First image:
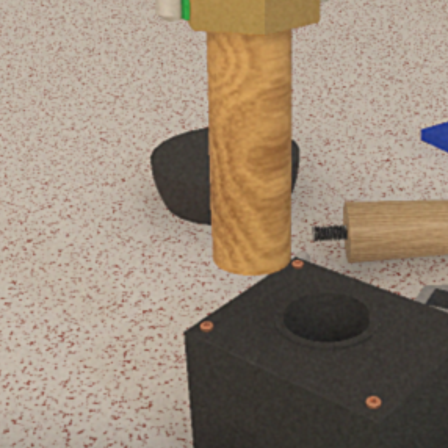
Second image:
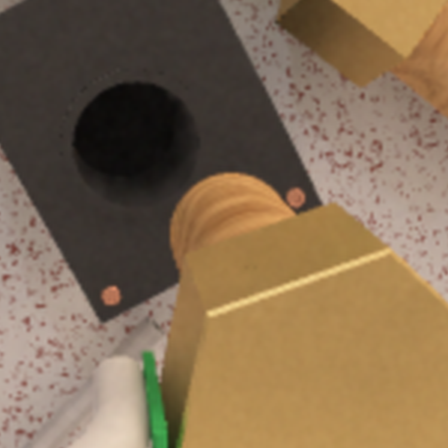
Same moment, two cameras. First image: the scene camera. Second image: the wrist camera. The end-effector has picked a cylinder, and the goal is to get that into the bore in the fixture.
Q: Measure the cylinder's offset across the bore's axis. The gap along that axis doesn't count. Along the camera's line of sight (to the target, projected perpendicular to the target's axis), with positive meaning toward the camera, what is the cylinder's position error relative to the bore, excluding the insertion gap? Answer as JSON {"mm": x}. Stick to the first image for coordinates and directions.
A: {"mm": -8.2}
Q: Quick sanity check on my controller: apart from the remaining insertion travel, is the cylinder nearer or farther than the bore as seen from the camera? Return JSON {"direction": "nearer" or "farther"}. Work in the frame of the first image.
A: {"direction": "farther"}
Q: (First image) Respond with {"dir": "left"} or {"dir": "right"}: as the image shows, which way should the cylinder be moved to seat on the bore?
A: {"dir": "right"}
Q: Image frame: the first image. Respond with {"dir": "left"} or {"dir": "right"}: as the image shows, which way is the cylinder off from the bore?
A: {"dir": "left"}
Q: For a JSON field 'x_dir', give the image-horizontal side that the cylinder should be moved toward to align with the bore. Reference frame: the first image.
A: right
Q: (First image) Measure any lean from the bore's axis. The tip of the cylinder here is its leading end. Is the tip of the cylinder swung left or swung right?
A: It's swung left.
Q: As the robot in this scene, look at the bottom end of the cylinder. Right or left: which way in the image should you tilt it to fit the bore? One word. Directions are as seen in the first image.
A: right
